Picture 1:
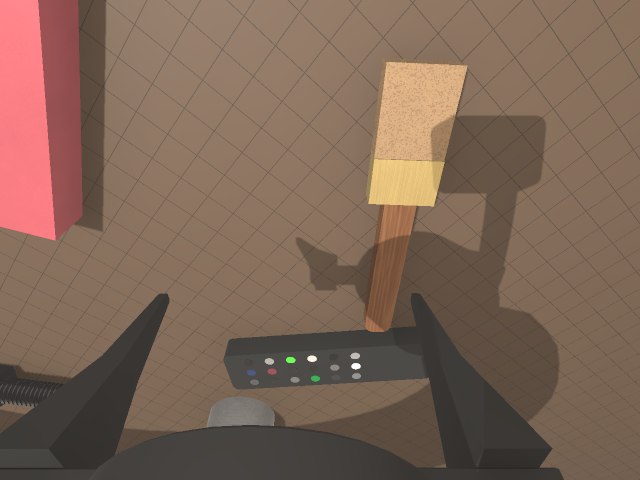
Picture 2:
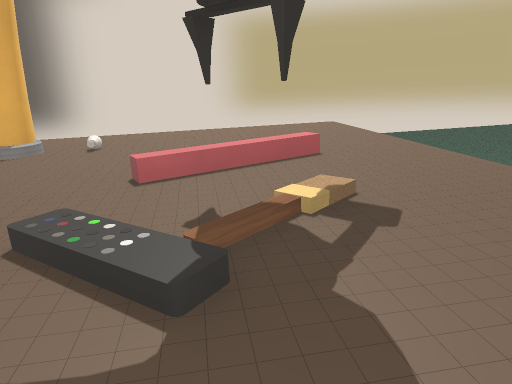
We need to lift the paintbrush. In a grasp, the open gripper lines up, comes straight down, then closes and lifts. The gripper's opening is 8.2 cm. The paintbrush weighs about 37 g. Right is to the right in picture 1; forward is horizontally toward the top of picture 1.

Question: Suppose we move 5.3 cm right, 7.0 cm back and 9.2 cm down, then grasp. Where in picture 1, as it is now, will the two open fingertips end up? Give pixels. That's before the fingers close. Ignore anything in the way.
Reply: (322, 279) and (447, 279)

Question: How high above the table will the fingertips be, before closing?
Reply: 0.7 cm

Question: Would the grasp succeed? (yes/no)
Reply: yes

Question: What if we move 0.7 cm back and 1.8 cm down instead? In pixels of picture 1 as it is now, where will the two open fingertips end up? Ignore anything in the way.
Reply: (188, 279) and (398, 279)

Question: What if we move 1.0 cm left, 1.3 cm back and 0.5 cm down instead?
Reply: (154, 314) and (377, 314)

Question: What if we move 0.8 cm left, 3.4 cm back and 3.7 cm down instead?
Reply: (195, 295) and (367, 295)

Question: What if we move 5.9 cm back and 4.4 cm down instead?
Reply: (223, 321) and (377, 321)

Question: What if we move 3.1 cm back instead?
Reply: (187, 355) and (399, 355)

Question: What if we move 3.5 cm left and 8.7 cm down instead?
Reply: (160, 185) and (312, 185)
